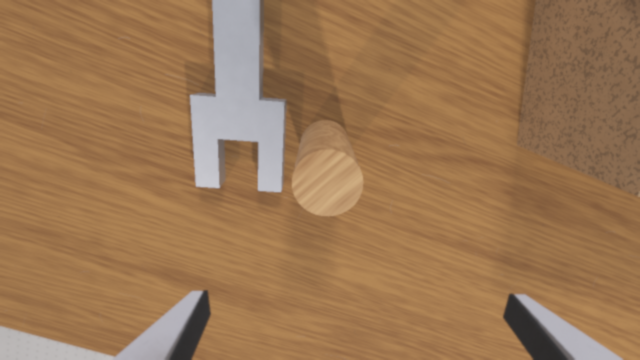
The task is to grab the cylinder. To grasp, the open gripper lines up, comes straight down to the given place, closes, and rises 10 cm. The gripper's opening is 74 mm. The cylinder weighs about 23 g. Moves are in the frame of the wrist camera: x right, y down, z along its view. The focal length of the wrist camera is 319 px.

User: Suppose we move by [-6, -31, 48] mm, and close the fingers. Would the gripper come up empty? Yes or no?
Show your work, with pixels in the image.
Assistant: Open fingertips: [236, 178] and [421, 180]
Their height above the table: 59 mm
Way in: clear.
The fingers overlap it by 5 mm from their tips.
Width at the pads: 27 mm
Once gripped, the pads press on it head-on.
Weight: about 23 g
Center of mass: [325, 160], 0 mm horizontally from the middle of where it's gripped
The pads can hold that.
Answer: No

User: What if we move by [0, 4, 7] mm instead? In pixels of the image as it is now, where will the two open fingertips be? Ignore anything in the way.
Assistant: [220, 306] and [490, 308]

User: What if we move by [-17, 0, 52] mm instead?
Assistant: [212, 253] and [390, 255]

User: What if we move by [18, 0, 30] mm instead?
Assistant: [292, 268] and [508, 271]

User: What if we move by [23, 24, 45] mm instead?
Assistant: [309, 319] and [497, 321]
